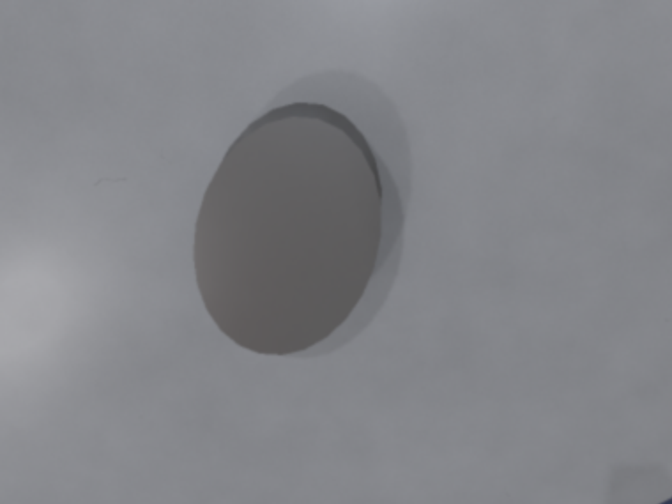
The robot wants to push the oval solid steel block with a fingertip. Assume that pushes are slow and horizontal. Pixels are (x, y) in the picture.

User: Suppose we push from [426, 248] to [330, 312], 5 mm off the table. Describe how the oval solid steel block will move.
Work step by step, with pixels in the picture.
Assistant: In the picture, it goes mostly left.
The center of mass is at [289, 235].
The push's line passes below the center of mass.
Pushing left, below the center of mass, turns it clockwise.
Answer: It slides, and turns clockwise by about 30° (seen from above).
